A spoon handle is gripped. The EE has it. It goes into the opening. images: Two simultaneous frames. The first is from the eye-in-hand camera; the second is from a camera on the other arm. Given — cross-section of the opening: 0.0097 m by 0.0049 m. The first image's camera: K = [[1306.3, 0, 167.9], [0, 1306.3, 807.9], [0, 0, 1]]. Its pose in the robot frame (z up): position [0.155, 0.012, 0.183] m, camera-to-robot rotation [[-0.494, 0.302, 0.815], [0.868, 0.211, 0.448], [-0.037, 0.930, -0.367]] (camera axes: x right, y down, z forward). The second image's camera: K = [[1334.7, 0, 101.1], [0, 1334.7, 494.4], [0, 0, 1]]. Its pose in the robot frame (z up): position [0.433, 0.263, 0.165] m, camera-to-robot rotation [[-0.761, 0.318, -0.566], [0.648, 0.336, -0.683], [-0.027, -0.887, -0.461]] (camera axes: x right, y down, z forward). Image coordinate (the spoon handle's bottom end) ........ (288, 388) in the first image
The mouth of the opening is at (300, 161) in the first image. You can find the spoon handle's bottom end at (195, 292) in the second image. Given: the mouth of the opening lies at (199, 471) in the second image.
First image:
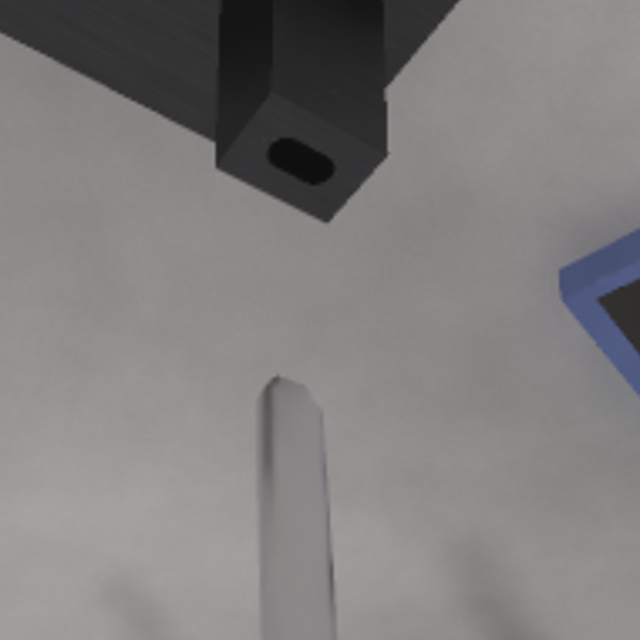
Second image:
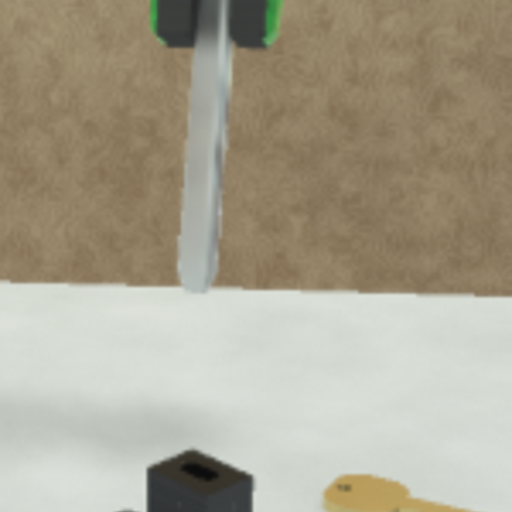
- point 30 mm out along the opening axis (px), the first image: (301, 345)
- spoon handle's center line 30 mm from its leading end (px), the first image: (296, 579)
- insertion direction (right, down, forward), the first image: [0.04, -0.93, 0.37]
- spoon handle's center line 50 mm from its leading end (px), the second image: (215, 21)
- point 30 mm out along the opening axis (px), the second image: (200, 335)
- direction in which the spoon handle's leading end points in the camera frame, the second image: [-0.05, 0.95, 0.30]
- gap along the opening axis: 38.1 mm
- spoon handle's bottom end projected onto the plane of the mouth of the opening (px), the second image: (194, 466)
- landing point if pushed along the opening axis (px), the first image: (289, 148)
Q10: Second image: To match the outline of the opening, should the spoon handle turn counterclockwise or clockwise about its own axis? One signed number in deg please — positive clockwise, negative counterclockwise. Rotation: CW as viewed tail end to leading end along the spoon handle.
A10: 6.1
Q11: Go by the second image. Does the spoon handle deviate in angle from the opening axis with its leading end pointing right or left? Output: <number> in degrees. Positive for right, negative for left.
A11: -3.9
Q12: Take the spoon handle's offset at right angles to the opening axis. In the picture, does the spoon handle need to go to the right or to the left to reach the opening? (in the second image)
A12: It needs to go to the right.
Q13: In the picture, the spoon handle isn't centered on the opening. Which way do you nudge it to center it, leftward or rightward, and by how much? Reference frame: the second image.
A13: Rightward, 1.1 mm
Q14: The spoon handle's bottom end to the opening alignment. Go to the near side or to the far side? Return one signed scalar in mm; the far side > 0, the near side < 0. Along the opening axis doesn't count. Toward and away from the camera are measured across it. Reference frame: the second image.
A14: -2.3
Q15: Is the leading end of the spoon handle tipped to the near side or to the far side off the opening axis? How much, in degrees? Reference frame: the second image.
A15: near side, 10.0°
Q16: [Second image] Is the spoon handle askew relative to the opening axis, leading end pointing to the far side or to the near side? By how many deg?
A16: near side, 10.0°
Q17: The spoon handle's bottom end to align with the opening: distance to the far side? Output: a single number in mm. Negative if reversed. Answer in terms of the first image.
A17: 2.1
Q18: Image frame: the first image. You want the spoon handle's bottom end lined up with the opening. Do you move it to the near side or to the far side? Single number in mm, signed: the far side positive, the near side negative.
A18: 2.1
